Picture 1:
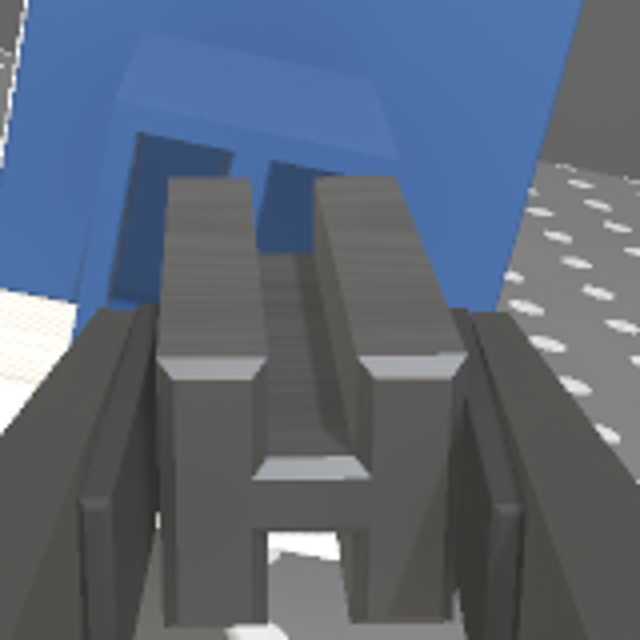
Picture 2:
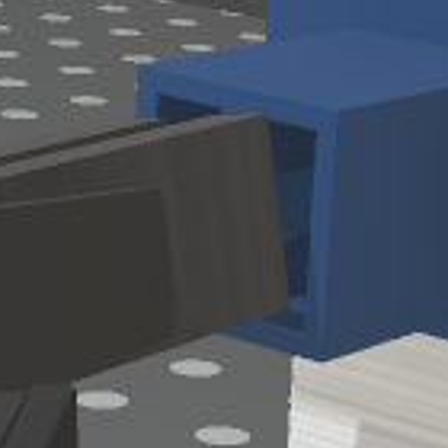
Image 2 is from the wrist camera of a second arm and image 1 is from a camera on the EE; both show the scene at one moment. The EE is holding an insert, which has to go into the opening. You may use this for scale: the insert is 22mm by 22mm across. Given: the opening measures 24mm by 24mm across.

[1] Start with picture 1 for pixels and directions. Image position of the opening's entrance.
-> [228, 266]

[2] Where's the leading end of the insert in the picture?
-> [281, 279]

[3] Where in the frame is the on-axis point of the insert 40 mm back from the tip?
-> [304, 452]

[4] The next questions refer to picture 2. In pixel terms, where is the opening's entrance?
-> [228, 213]

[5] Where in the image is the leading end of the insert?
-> [208, 211]

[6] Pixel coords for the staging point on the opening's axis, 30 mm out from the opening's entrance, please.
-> [54, 255]

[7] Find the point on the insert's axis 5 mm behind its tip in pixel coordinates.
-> [181, 218]

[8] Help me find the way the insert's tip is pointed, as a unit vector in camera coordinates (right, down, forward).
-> [0.56, -0.25, 0.79]

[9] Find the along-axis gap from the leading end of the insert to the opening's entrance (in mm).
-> 10 mm

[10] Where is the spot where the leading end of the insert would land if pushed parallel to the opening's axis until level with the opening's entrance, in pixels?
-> [262, 198]

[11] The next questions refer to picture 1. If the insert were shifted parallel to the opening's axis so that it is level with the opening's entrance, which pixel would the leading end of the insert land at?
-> [279, 250]

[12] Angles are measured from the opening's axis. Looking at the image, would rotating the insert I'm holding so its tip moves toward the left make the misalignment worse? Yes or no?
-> Yes

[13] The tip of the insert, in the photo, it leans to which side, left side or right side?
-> left

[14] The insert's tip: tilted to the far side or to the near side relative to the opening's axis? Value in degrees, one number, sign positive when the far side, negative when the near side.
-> -1

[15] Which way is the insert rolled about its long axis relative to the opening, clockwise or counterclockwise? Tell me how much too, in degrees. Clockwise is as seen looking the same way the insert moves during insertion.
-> Counterclockwise, 12°

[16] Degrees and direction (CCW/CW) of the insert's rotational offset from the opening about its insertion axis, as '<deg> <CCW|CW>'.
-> 12 CCW

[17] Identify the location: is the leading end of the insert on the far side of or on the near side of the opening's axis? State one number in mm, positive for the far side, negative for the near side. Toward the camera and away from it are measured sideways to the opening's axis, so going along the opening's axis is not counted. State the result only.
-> -2
